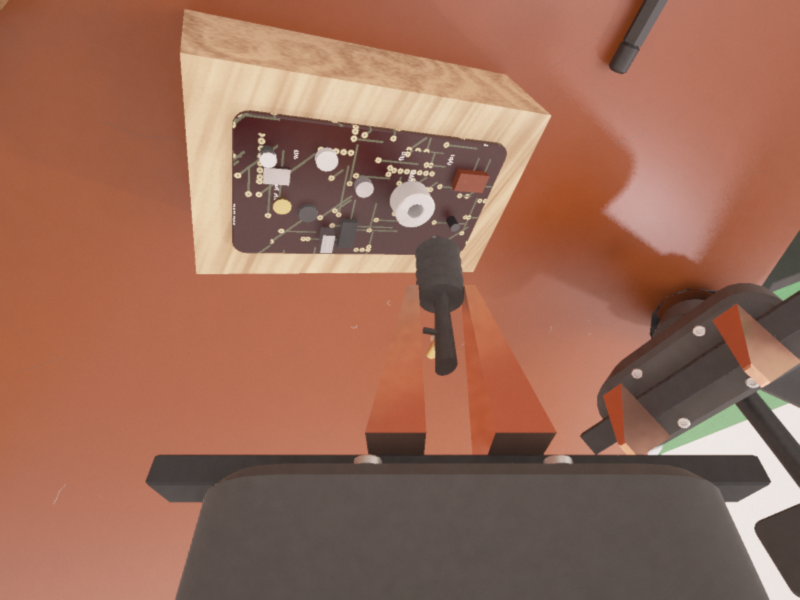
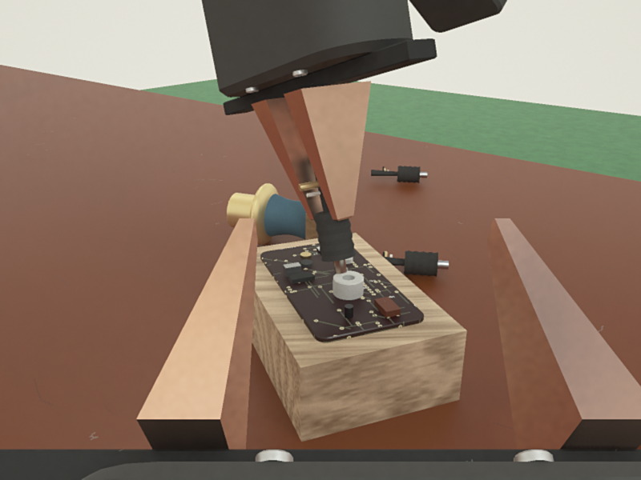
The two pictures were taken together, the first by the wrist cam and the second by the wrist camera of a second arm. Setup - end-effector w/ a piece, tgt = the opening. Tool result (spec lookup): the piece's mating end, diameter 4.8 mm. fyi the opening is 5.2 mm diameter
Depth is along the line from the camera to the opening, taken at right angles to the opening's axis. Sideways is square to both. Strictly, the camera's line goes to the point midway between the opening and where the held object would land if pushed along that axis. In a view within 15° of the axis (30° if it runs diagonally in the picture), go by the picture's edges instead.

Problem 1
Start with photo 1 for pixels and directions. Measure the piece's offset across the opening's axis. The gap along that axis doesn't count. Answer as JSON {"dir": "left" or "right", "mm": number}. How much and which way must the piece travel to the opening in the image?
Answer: {"dir": "left", "mm": 1.5}
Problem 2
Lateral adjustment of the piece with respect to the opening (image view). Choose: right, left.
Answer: Left
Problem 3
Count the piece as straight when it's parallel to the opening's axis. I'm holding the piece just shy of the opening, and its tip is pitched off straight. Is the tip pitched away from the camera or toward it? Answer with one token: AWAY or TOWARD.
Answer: AWAY
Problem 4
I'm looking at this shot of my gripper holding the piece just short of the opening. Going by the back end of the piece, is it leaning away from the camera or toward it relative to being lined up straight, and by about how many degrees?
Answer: Toward the camera, 7°
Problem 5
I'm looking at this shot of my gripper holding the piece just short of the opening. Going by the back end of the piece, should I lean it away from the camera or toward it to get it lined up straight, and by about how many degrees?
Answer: Away from the camera, 7°
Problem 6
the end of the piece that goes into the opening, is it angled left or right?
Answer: right
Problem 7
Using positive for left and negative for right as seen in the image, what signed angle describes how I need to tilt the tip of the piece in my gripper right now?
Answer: 15°
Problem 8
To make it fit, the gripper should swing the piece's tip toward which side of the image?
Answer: Left
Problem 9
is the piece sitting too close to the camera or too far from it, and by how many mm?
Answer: too far from the camera, 9.3 mm
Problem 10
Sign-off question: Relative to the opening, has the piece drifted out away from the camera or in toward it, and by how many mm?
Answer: Out away from the camera, 9.3 mm
